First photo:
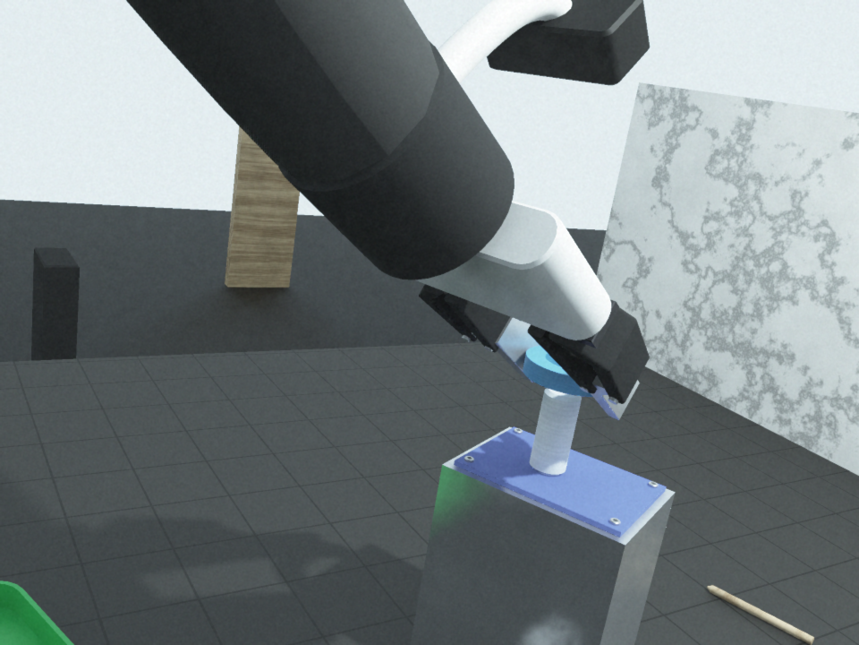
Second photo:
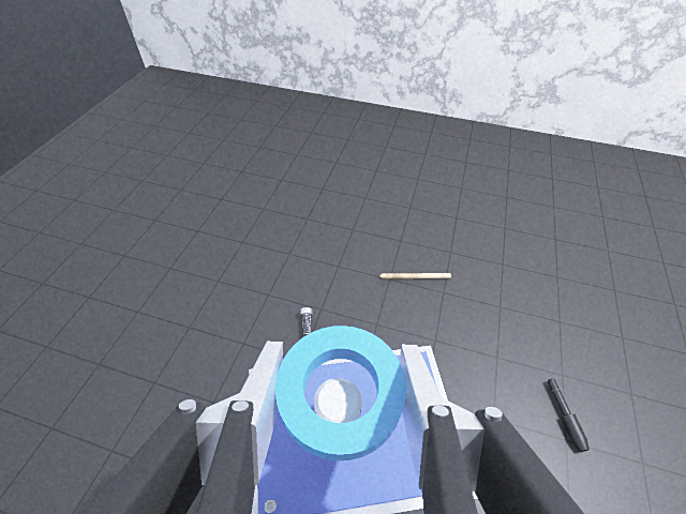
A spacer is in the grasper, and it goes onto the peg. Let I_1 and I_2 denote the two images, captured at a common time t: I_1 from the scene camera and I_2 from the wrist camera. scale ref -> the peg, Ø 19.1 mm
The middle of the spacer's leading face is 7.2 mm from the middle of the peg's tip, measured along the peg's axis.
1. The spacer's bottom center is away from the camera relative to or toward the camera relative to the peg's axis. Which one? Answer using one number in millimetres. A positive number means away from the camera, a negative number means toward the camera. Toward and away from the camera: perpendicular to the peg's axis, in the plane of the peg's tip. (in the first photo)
-0.4
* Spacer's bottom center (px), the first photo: [568, 378]
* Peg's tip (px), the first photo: [563, 391]
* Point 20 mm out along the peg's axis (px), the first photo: [571, 354]
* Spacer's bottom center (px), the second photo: [340, 392]
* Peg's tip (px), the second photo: [337, 399]
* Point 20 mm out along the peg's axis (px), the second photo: [338, 379]
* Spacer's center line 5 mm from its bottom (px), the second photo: [340, 387]
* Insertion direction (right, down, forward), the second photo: [-0.01, 0.63, 0.78]
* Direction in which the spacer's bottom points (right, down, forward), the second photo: [-0.01, 0.63, 0.77]
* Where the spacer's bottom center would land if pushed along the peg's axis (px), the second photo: [340, 399]
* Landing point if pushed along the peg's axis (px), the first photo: [565, 391]
